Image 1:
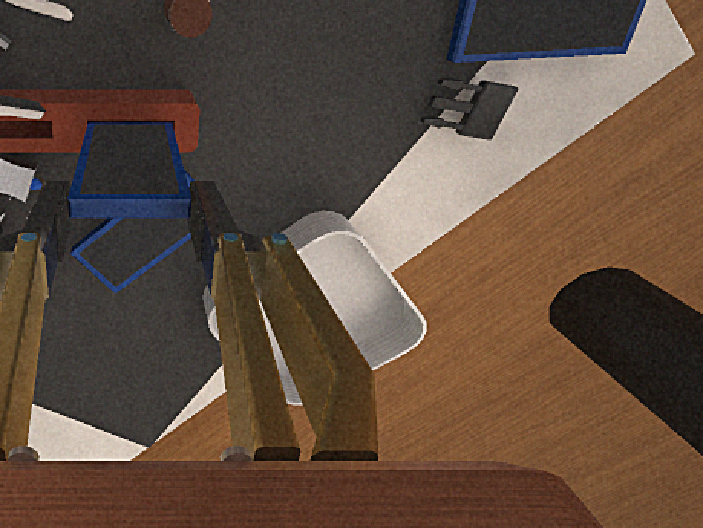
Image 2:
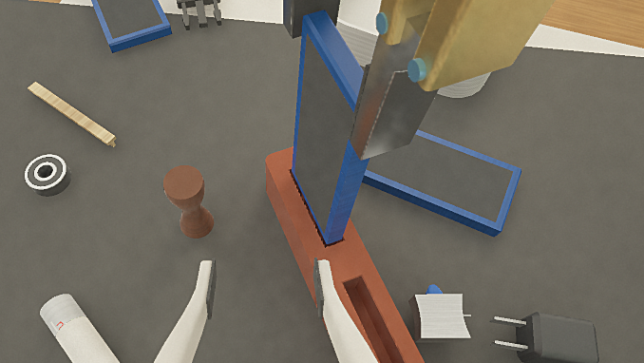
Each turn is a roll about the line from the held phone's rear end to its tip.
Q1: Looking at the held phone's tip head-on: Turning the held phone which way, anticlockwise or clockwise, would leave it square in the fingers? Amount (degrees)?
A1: 0 degrees

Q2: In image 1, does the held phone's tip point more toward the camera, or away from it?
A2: Away

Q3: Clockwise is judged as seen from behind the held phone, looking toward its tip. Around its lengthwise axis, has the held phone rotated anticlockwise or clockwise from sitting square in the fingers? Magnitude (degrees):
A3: 0 degrees
